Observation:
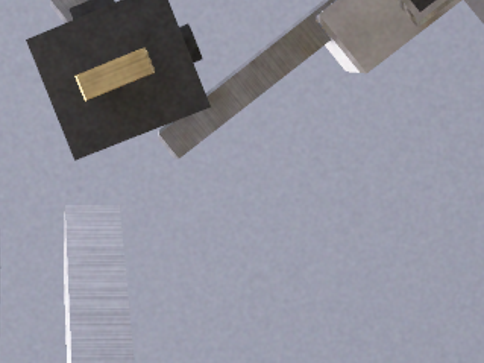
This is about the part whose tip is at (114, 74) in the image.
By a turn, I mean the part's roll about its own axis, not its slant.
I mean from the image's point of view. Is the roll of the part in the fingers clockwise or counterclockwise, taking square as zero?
clockwise
